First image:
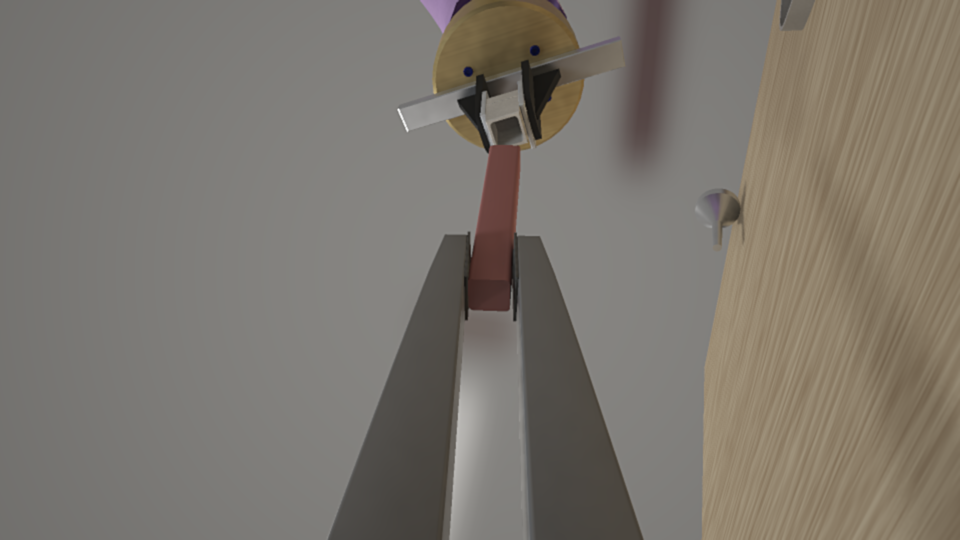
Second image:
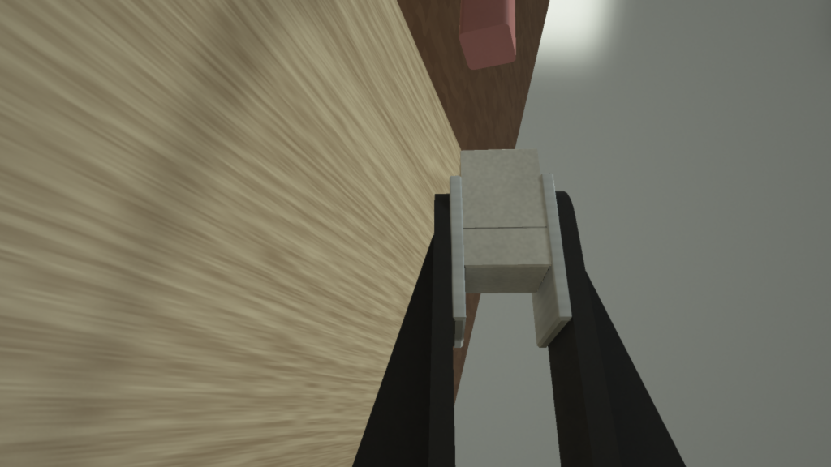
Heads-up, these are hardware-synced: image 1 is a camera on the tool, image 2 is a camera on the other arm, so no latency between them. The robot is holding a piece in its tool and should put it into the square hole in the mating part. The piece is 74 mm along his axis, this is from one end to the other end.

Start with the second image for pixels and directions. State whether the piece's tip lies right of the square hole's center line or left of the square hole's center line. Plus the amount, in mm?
Right, 0.3 mm

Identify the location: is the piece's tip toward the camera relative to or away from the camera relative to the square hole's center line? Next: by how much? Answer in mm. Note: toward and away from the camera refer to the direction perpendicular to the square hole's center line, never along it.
Toward, 3.4 mm

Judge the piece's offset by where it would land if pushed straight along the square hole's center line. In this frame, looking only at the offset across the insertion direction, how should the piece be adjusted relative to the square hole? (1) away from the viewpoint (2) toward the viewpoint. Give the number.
1

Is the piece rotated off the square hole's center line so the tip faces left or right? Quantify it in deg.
Left, 4°

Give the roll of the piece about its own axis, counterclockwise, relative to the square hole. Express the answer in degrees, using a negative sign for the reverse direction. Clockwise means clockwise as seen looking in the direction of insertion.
-16

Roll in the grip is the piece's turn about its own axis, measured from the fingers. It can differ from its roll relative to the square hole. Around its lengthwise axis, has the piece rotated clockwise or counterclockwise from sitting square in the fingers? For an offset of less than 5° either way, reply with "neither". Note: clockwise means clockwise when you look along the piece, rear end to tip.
neither

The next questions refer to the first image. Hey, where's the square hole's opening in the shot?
x=507, y=132

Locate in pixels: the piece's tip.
x=505, y=159

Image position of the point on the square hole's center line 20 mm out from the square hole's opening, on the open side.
x=507, y=154

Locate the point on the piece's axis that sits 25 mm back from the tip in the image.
x=500, y=195

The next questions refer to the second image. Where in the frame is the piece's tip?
x=487, y=48

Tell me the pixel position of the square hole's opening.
x=495, y=169

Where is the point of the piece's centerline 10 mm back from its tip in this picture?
x=488, y=17

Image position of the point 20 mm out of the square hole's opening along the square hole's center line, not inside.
x=489, y=93

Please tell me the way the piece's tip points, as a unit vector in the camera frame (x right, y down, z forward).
[-0.08, 0.90, -0.44]

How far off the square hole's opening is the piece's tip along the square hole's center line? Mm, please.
30.1 mm

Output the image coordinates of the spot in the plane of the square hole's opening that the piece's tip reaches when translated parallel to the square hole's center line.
x=496, y=159

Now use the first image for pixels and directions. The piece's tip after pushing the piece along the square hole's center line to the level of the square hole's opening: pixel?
x=505, y=124
